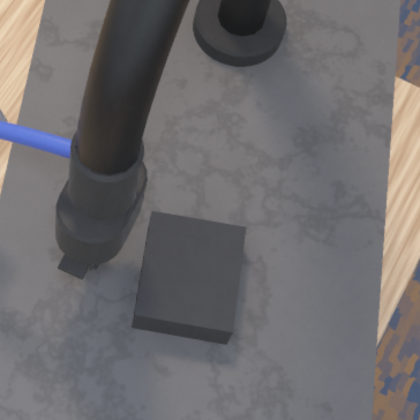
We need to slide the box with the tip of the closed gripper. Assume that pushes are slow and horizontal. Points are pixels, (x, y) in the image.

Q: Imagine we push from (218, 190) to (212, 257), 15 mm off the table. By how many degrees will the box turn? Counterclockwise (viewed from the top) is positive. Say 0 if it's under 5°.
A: -16
